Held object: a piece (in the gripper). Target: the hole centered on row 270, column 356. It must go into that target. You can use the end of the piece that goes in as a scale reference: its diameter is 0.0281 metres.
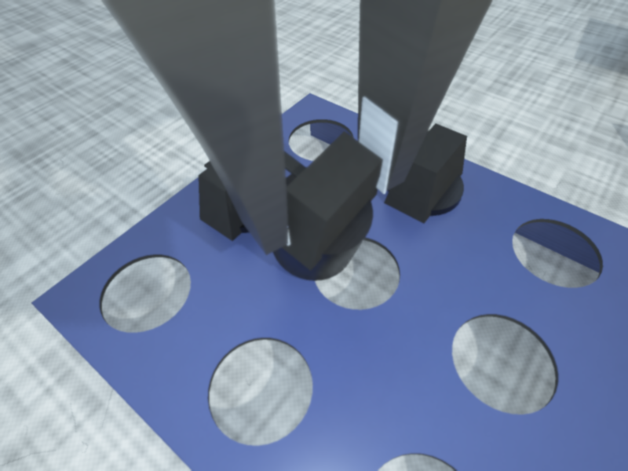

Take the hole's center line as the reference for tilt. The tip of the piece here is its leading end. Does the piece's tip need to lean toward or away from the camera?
It needs to lean toward the camera.
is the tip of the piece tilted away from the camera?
yes
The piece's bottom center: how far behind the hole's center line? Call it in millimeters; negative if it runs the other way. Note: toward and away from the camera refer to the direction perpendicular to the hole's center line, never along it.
8
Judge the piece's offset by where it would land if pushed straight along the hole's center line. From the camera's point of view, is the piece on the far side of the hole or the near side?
The far side
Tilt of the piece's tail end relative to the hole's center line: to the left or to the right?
right
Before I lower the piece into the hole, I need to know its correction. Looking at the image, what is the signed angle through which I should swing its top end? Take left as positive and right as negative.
10.0°
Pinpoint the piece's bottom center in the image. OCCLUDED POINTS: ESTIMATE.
(312, 242)
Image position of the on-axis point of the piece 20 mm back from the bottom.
(321, 214)
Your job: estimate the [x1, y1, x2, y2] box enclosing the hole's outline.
[313, 236, 399, 309]
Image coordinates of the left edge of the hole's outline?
(313, 268)
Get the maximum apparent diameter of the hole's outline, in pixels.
87 px
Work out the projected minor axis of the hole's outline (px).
73 px
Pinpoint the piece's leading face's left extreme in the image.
(272, 237)
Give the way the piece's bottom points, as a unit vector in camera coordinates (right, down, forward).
[-0.15, 0.41, 0.90]
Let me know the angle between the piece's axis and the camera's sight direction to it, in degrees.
24.9°
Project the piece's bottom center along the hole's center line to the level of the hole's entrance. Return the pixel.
(312, 248)
